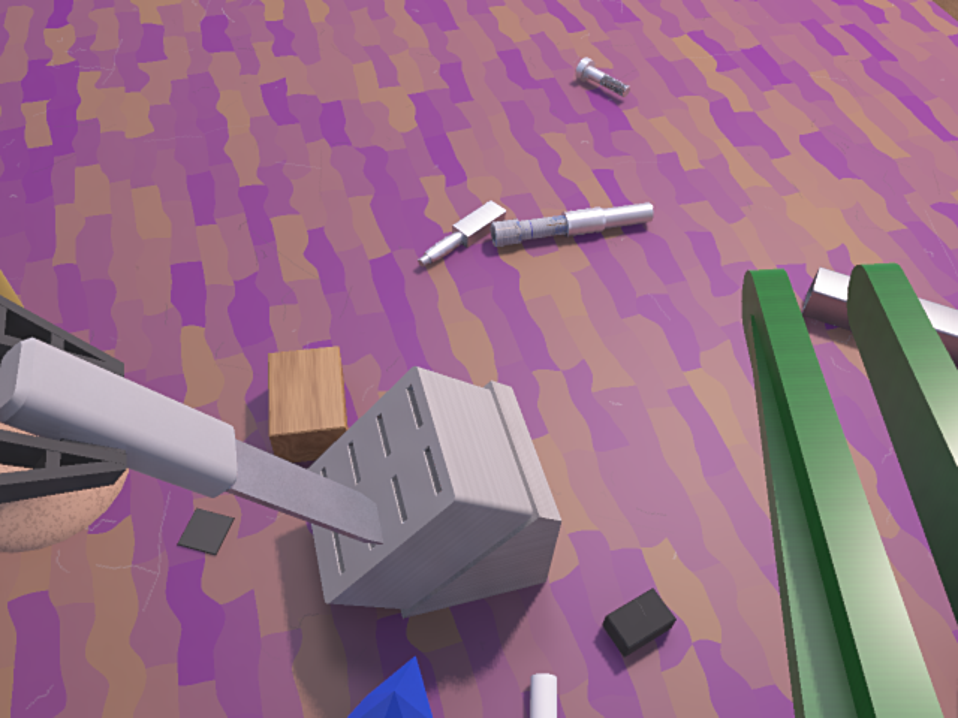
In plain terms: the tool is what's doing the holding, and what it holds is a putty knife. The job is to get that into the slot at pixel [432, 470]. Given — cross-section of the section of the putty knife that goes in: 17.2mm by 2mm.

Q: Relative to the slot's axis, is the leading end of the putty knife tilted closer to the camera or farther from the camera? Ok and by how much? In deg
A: 8 degrees farther

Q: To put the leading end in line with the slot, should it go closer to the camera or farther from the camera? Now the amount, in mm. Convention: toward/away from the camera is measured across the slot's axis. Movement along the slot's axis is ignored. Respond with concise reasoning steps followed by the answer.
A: Leading end at (378, 523), slot at (432, 470)
Gap along the axis ≈ 20.3 mm
Pushed straight in, it lands at (426, 531)
Its miss has a component of 6.0 px closer to the camera
Scale that way ≈ 1.89 px/mm
Offset = 6.0 / 1.89 = 3.2 mm
Answer: 3.2 mm farther

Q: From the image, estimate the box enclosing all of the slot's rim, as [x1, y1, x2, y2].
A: [423, 446, 441, 494]

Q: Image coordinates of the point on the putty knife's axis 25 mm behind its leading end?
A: (323, 501)

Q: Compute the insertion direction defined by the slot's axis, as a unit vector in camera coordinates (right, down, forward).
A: [0.71, 0.25, 0.65]

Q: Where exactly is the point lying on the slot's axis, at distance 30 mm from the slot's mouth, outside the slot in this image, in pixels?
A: (362, 454)

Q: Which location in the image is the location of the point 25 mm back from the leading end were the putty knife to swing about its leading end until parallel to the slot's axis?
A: (313, 513)

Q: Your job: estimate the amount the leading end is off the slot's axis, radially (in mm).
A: 20.8
